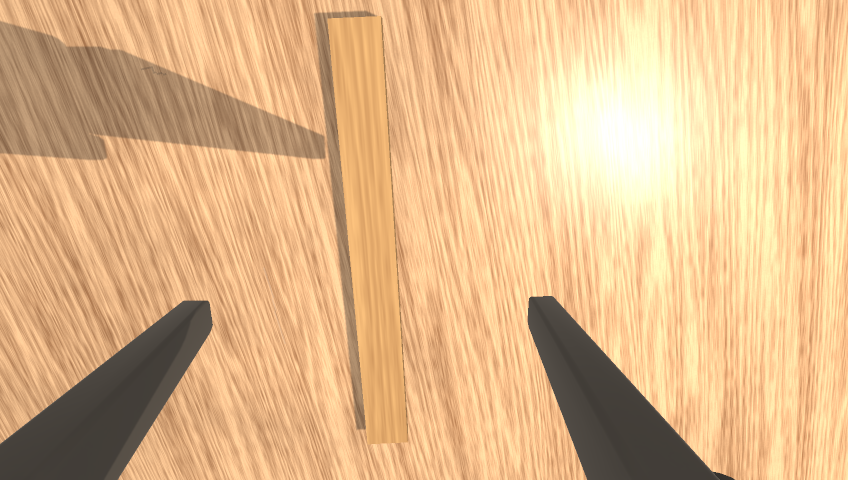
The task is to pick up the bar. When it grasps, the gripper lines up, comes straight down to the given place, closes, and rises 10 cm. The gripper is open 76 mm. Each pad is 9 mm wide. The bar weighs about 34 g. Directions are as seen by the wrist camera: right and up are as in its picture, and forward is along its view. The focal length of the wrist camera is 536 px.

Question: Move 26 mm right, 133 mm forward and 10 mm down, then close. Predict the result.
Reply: A finger hits the bar on the way in.
